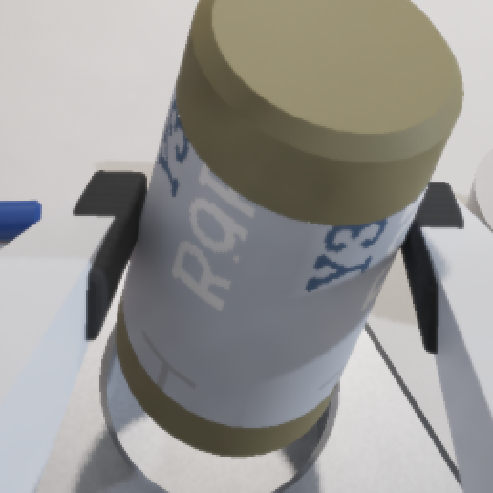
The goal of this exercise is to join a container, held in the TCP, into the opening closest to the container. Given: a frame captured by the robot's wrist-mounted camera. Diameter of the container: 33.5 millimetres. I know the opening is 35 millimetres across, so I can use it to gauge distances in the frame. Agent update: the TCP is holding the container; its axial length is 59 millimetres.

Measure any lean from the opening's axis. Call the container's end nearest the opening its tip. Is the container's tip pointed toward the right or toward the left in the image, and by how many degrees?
Toward the left, 6.7°
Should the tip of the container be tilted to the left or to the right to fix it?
The tip should be tilted to the right.
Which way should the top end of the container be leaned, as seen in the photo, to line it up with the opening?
Left
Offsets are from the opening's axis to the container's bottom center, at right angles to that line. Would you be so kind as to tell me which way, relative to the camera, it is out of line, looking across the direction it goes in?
Toward the camera
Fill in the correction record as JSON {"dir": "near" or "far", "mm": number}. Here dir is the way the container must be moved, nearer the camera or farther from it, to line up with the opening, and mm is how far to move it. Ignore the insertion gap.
{"dir": "far", "mm": 2.5}
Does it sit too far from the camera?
No.
